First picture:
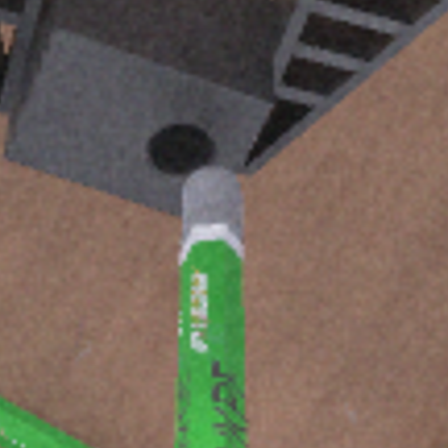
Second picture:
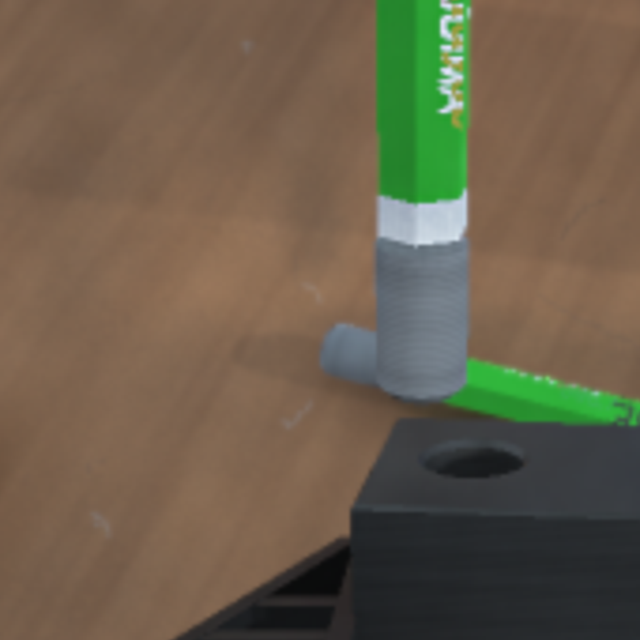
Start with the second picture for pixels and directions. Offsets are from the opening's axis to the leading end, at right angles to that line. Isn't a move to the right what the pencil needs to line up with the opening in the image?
Yes
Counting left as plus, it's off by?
4.5 mm
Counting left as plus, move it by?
-4.5 mm
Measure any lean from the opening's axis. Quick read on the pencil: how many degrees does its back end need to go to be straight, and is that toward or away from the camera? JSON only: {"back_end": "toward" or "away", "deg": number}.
{"back_end": "away", "deg": 6}
